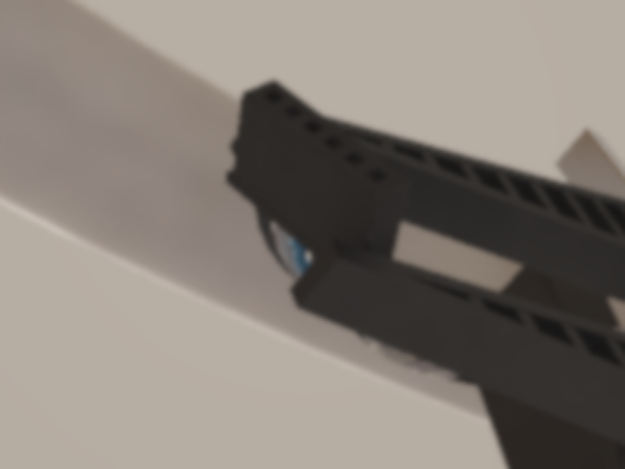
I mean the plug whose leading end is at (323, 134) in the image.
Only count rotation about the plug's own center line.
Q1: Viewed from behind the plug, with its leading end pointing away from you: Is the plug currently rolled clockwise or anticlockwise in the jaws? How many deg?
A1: Clockwise, 25 degrees
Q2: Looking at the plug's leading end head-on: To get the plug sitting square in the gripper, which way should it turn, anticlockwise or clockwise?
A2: Clockwise
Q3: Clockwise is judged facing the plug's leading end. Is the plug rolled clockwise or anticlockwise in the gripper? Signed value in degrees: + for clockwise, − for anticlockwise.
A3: -25
